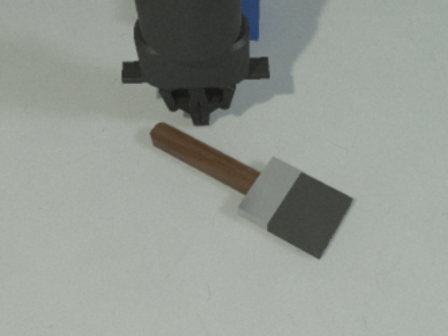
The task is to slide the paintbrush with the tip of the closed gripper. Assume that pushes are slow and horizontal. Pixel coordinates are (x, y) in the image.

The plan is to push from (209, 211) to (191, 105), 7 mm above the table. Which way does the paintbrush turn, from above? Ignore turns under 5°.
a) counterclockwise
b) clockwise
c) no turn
b
